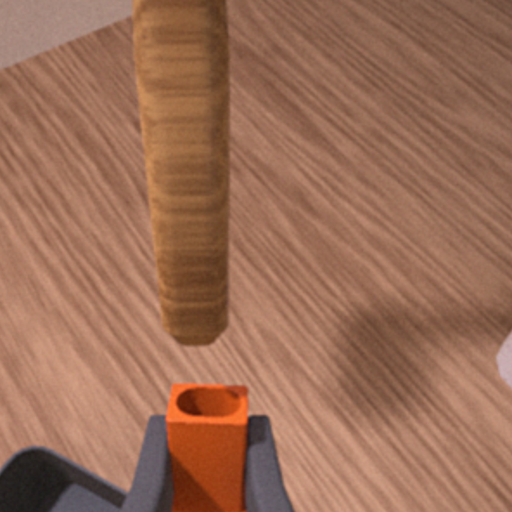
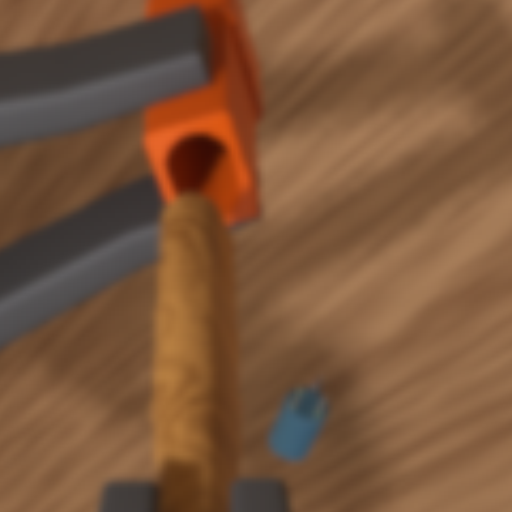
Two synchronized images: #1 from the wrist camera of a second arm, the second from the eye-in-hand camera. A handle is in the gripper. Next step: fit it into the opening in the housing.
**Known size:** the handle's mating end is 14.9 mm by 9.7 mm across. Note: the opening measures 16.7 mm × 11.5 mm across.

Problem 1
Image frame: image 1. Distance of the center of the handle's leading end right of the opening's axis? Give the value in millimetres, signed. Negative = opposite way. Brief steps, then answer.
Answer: Leading end at (196, 338), opening at (208, 401)
Gap along the axis ≈ 18.4 mm
Pushed straight in, it lands at (198, 401)
Its miss has a component of 9.8 px left
Scale that way ≈ 3.95 px/mm
Offset = 9.8 / 3.95 = 2.5 mm
Final answer: -2.5

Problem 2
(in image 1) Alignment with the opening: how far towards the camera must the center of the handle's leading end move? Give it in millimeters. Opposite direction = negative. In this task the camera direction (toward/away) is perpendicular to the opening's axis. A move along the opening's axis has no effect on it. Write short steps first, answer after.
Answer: Image 1: leading end at (196, 338), opening at (208, 401)
Image 2: leading end at (198, 223), opening at (203, 177)
Let g be the gap along the axis, d the offset away from image 1's camera, and s the offset to the right in image 1
s ≈ -2.5 mm
In image 1 it looks 14.2 mm out along the axis: 0.76 g + 0.64 d + 0.01 s = 14.2
In image 2 it looks -0.8 mm across the axis (right is positive): 0.92 d + 0.39 s = -0.8
Solving: g = 18.6 mm, d = 0.2 mm
Final answer: 0.2

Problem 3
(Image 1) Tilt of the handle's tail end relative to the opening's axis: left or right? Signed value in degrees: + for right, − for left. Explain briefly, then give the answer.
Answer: Leading end at (196, 338)
50 mm back along its center line: (182, 61)
If it were straight, that would be at (186, 61)
The difference has a component of 3.8 px left
At about 6.43 px/mm, that's 3.8 / 6.43 = 0.6 mm
Its tail end leans asin(0.6 / 50) = 1° that way, so its leading end points right
Final answer: -1

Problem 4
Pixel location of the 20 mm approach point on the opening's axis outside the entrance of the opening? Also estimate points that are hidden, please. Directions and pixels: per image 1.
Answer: (207, 333)

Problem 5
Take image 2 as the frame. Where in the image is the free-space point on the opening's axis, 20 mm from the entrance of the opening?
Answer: (203, 242)

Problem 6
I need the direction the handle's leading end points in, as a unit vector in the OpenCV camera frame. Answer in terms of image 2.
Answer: [-0.01, -0.72, 0.69]

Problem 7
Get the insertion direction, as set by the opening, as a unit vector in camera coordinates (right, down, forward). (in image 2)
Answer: [0.00, -0.73, 0.68]

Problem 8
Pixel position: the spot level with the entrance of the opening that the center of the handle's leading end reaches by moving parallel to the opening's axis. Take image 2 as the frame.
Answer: (199, 164)
